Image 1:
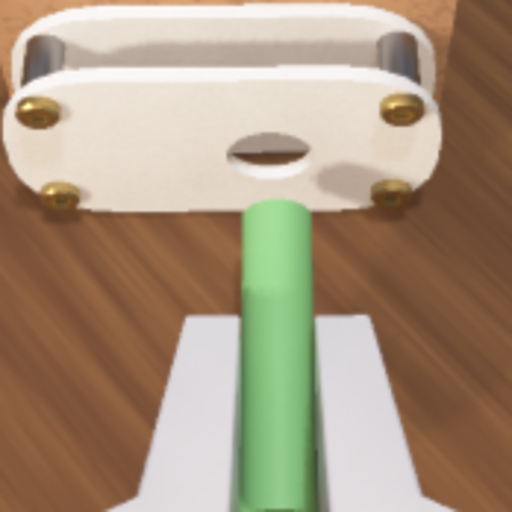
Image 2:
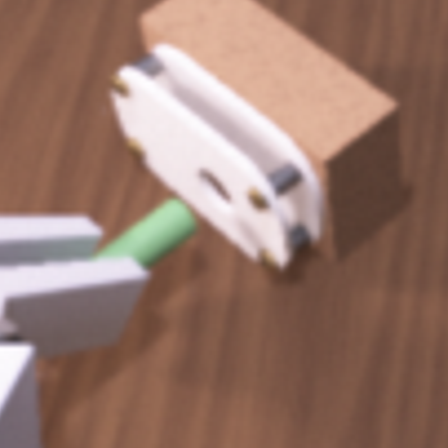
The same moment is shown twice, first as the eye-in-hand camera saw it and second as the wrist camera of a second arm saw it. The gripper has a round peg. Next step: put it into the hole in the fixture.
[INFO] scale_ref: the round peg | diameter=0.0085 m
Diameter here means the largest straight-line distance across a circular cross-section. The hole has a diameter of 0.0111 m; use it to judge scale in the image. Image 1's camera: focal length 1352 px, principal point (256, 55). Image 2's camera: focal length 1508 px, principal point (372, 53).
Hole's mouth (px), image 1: (270, 156)
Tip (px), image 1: (277, 216)
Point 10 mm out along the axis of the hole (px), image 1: (270, 225)
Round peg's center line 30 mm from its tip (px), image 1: (278, 453)
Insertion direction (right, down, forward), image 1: [0.00, -0.81, 0.59]
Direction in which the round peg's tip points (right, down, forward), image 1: [0.00, -0.81, 0.59]
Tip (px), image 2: (184, 216)
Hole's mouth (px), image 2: (215, 190)
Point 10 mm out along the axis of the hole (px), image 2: (177, 218)
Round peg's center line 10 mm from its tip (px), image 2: (145, 244)
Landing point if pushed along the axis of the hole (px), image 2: (217, 191)
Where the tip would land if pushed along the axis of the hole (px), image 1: (276, 154)
